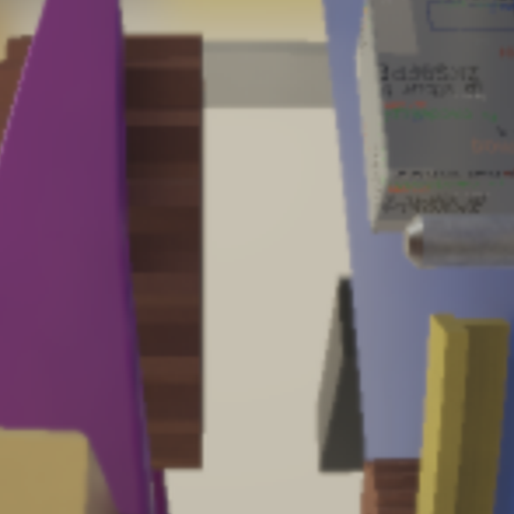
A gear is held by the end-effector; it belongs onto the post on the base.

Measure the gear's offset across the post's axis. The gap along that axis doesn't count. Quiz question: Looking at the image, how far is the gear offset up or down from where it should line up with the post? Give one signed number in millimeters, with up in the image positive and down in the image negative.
-1.0 mm
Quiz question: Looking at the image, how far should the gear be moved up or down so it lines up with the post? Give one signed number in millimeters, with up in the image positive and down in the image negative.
+1.0 mm
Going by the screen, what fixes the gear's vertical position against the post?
Bring it higher
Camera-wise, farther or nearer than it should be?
Nearer
